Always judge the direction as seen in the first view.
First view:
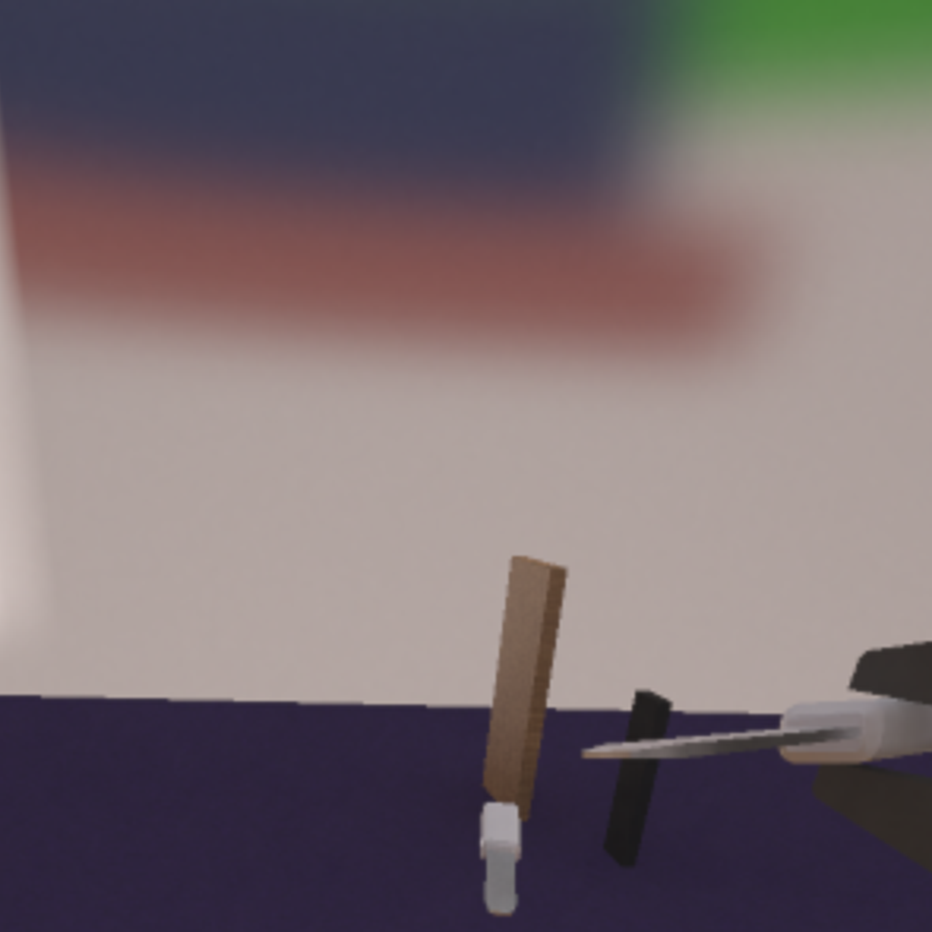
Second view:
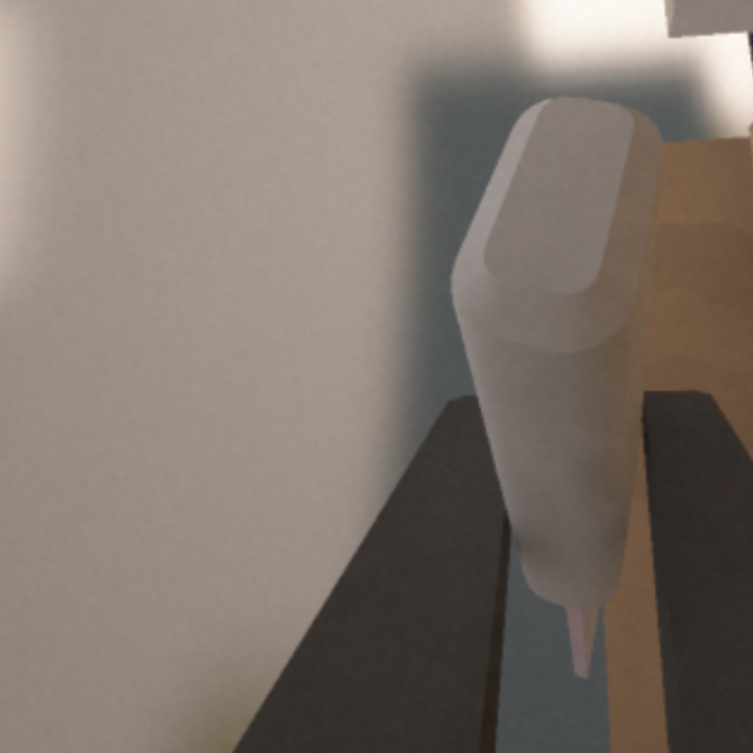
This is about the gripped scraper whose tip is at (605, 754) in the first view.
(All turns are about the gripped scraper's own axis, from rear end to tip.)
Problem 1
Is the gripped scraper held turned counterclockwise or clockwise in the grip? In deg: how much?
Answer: Counterclockwise, 14.3°
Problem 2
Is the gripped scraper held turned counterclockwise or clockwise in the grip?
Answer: Counterclockwise
